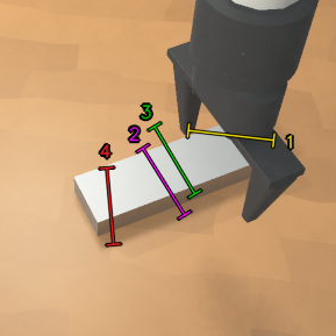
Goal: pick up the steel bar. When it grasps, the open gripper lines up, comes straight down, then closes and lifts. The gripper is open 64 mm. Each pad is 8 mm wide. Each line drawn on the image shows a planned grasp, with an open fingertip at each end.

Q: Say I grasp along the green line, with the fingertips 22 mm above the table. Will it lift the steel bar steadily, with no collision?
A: No.
